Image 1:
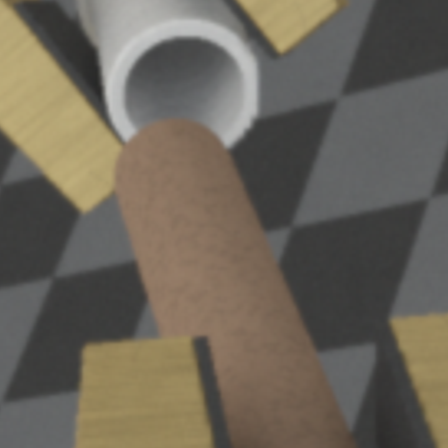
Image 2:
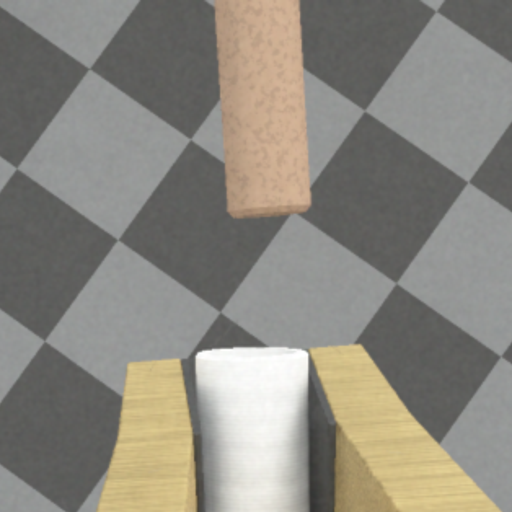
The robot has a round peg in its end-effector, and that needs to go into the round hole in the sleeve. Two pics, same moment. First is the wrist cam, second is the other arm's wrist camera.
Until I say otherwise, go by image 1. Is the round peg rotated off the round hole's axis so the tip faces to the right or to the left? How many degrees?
left, 3°
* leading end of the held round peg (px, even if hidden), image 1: (171, 170)
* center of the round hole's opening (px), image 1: (184, 93)
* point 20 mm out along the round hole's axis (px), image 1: (203, 171)
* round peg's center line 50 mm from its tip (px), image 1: (267, 428)
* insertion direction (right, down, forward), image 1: [0.00, -0.46, 0.89]
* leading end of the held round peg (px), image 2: (269, 214)
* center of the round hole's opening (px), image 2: (251, 352)
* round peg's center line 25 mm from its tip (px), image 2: (257, 24)
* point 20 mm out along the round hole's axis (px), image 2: (249, 205)
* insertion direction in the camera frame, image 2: [0.03, 0.99, 0.12]
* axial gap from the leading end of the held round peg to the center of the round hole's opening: 18.6 mm
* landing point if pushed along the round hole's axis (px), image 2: (271, 352)
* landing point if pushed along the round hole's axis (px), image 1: (155, 98)

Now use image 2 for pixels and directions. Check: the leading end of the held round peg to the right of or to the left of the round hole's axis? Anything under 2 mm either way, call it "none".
right

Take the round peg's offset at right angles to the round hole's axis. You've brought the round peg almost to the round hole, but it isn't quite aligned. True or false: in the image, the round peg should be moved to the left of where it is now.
True

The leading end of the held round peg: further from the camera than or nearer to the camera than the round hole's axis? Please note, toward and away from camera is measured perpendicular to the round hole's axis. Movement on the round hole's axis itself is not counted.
nearer

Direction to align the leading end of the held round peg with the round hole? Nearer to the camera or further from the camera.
further
